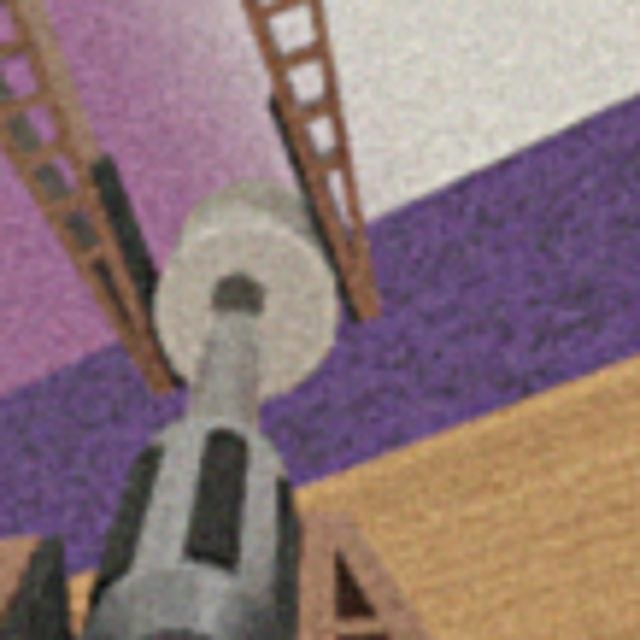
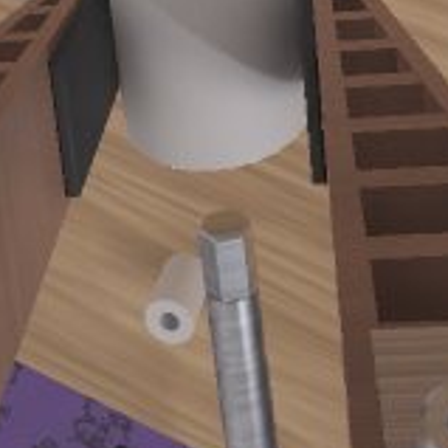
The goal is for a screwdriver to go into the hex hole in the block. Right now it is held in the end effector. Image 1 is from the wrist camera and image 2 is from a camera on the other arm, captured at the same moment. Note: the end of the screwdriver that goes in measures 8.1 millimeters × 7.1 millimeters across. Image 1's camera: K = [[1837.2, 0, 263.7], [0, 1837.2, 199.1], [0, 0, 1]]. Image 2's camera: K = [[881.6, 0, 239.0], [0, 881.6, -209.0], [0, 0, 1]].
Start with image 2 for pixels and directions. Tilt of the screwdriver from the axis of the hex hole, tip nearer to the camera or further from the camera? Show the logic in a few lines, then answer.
Tip at (224, 223)
30 mm back along its center line: (245, 399)
If it were straight, that would be at (242, 394)
The difference has a component of 5.6 px nearer to the camera
At about 5.59 px/mm, that's 5.6 / 5.59 = 1.0 mm
Its back end leans asin(1.0 / 30) = 2° that way, so its tip points further from the camera
=> further
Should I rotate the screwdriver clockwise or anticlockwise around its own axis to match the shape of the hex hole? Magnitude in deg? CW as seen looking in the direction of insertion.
anticlockwise, 14 degrees
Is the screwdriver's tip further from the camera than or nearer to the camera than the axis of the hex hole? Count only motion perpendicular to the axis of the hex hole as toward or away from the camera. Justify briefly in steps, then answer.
Tip at (224, 223), hex hole at (214, 124)
Gap along the axis ≈ 17.1 mm
Pushed straight in, it lands at (213, 118)
Its miss has a component of 6.4 px further from the camera
Scale that way ≈ 3.86 px/mm
Offset = 6.4 / 3.86 = 1.7 mm
=> further
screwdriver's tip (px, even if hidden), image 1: (235, 337)
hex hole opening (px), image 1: (237, 299)
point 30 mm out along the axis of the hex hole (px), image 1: (228, 347)
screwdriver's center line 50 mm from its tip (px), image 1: (221, 423)
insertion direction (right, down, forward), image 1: [0.02, -0.15, 0.99]
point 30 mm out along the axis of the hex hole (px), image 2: (233, 306)
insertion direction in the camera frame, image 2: [-0.09, -0.98, -0.19]
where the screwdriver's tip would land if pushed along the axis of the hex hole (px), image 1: (239, 310)
